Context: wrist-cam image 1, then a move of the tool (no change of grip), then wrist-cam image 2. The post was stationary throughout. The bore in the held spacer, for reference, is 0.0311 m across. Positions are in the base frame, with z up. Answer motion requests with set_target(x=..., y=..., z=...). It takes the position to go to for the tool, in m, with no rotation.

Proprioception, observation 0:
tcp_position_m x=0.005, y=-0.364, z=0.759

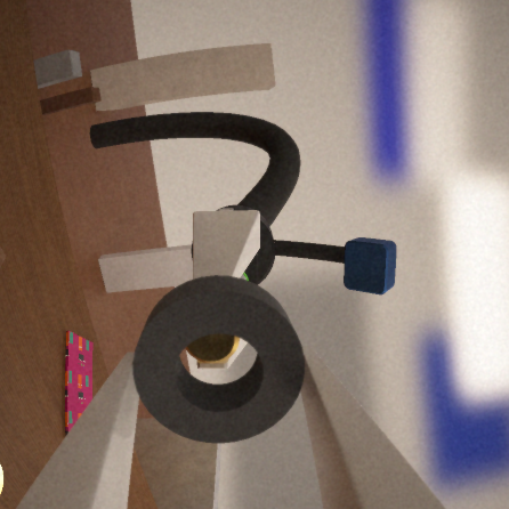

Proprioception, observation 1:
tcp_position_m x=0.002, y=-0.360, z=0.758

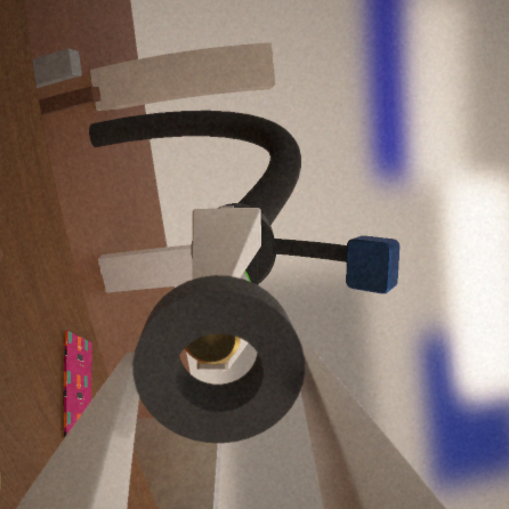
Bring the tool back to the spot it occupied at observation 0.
set_target(x=0.005, y=-0.364, z=0.759)
